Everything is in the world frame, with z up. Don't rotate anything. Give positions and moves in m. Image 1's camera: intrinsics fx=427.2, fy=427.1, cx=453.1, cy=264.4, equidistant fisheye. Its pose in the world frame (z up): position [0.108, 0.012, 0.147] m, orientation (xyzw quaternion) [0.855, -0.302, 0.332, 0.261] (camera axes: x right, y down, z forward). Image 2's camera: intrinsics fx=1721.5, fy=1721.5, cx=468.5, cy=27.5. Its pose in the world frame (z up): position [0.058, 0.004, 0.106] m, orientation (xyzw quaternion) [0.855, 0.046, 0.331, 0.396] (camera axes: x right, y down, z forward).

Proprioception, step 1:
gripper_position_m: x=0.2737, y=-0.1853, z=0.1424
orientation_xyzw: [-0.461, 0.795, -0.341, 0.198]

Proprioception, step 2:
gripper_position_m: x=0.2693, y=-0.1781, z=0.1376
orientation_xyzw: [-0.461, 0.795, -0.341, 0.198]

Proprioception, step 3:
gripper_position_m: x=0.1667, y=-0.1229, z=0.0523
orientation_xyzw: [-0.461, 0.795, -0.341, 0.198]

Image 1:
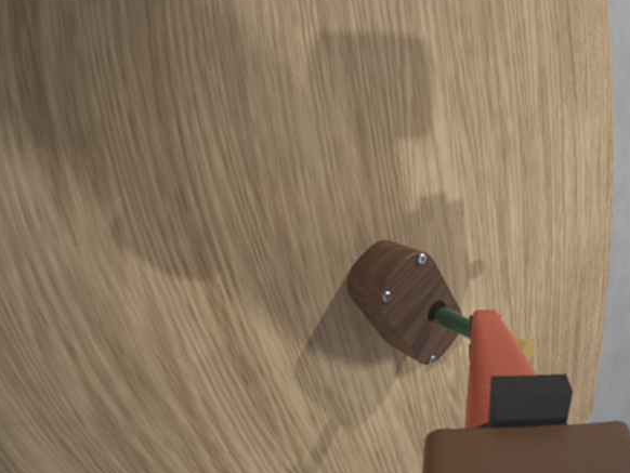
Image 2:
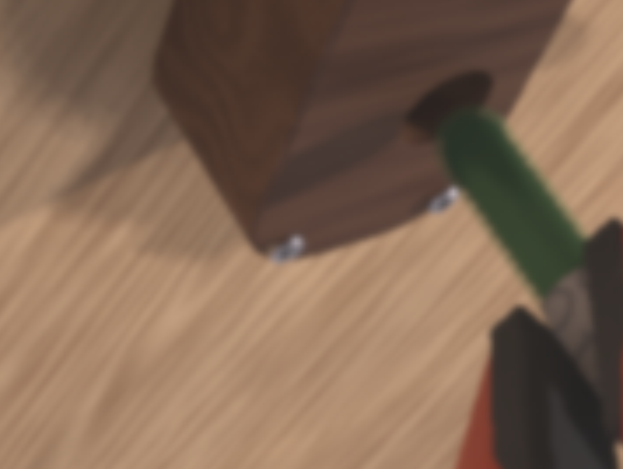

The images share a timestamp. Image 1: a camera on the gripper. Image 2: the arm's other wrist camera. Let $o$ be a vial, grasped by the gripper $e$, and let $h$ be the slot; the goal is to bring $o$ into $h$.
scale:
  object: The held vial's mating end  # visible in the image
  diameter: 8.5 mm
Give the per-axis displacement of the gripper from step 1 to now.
x=-0.1070, y=0.0624, z=-0.0901

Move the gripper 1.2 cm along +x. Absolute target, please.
x=0.1787, y=-0.1229, z=0.0523

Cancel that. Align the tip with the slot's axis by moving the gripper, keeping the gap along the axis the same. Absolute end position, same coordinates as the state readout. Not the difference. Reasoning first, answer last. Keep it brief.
Now at x=0.1667, y=-0.1229, z=0.0523
Move by x=0.0010, y=-0.0011, z=0.0000
x: 0.1667 + 0.0010 = 0.1677
y: -0.1229 - 0.0011 = -0.1240
z: 0.0523 + 0.0000 = 0.0523
Answer: x=0.1677, y=-0.1240, z=0.0523
